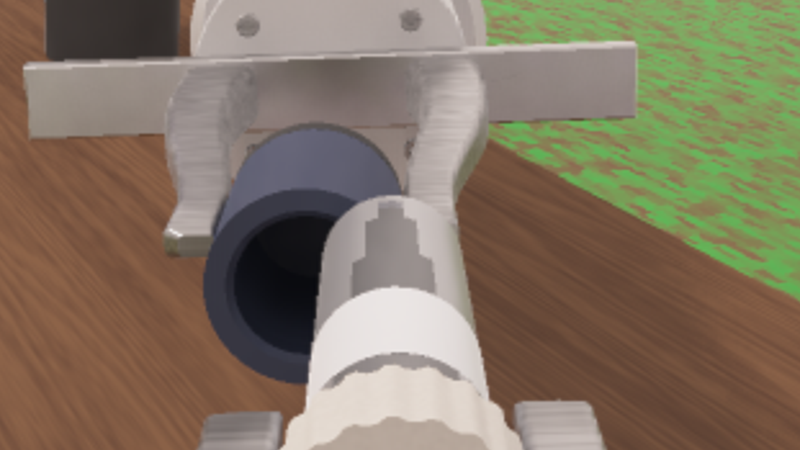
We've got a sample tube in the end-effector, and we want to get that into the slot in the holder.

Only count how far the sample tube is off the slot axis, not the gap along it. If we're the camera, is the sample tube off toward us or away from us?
toward us
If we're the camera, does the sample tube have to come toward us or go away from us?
away from us
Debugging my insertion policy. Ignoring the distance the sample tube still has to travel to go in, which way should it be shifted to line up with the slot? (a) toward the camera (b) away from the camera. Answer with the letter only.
b
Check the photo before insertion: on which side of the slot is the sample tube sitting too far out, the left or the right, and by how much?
The right, 11.0 mm
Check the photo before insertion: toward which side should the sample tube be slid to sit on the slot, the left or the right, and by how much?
The left, 11.0 mm
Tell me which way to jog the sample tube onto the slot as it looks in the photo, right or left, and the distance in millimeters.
Left, 11.0 millimeters
